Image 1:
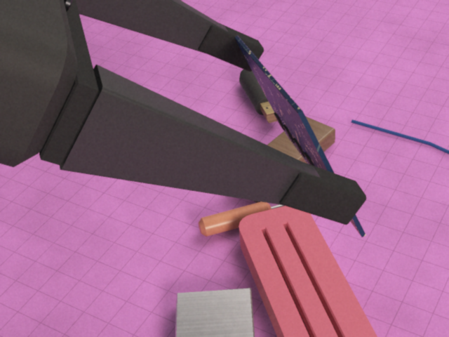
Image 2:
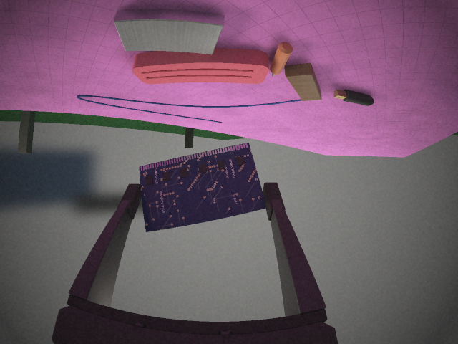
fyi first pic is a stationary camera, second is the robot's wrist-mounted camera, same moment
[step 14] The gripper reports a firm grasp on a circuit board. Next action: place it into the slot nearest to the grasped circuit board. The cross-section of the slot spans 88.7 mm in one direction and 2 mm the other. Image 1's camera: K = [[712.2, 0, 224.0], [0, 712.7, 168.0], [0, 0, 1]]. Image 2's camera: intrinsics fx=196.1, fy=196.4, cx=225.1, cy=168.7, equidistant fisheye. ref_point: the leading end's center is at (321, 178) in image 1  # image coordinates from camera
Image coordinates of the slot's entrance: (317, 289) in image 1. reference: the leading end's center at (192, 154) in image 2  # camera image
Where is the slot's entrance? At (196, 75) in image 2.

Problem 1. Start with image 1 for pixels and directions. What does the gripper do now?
Tilt the circuit board's rear end 24 degrees to the right and 5 degrees toward the viewer, pivoting on its leading end. Then push it straight in.
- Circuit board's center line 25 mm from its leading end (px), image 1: (294, 127)
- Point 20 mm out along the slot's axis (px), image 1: (318, 258)
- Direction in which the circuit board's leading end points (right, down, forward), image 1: [0.46, 0.76, 0.46]
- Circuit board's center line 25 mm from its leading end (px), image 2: (197, 185)
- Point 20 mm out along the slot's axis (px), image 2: (195, 98)
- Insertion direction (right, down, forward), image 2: [0.03, -1.00, -0.03]
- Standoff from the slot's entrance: 64.6 mm
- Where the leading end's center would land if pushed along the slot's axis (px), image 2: (196, 75)
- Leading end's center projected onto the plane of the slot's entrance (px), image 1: (318, 289)
